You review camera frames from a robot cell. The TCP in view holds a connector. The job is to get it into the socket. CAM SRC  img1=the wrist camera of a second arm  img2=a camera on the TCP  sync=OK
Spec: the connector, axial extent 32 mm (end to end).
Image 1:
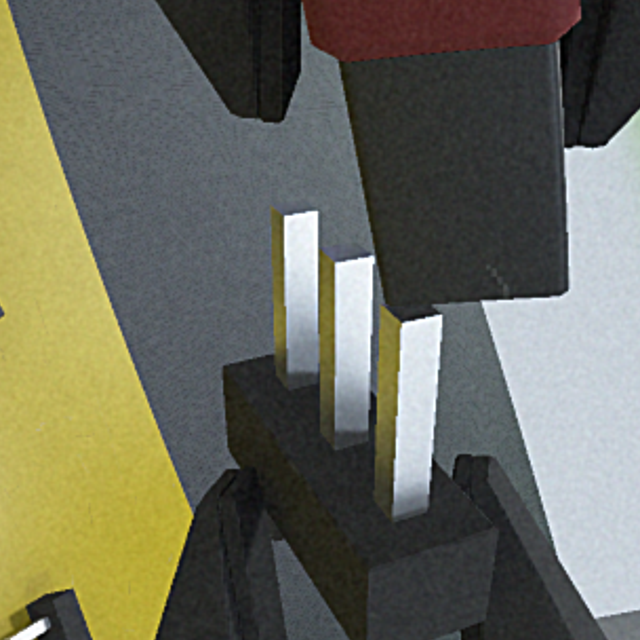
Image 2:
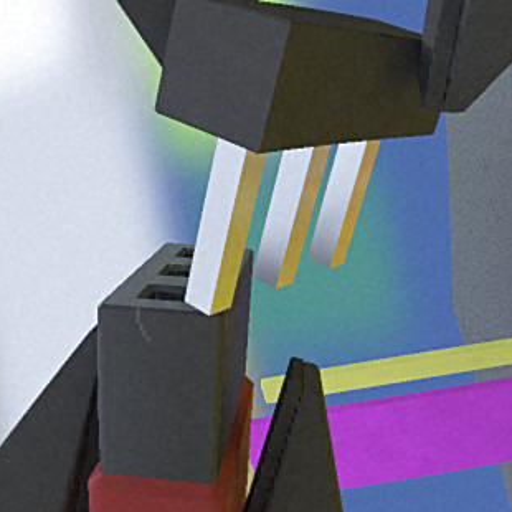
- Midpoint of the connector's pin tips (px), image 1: (346, 252)
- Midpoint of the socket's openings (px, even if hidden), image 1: (475, 178)
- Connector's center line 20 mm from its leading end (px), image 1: (343, 437)
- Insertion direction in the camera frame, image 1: [-0.14, -0.65, -0.74]
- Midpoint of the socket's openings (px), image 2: (188, 271)
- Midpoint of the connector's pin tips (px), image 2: (272, 279)
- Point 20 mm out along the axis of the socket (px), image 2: (196, 120)
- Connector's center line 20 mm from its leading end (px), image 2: (314, 122)
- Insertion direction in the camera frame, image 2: [-0.08, 0.92, 0.38]
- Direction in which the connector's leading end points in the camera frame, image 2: [-0.24, 0.81, 0.54]
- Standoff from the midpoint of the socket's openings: 1.6 mm
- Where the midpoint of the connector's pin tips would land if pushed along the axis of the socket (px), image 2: (271, 292)
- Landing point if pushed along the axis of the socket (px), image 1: (342, 237)
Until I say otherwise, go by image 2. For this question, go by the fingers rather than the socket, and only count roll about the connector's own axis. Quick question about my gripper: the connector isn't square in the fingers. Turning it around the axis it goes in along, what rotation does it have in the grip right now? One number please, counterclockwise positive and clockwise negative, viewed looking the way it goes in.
-33°
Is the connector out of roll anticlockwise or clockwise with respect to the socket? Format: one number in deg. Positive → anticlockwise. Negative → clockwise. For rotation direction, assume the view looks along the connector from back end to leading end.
-32
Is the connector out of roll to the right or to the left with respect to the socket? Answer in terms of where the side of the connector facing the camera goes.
Left
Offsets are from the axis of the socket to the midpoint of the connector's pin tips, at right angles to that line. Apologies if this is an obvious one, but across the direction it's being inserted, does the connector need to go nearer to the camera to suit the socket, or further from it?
further
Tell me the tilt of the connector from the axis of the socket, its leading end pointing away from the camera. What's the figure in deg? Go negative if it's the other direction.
12
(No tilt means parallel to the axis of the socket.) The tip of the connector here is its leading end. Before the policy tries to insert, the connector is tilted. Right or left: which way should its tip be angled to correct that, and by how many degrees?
Right, 8 degrees
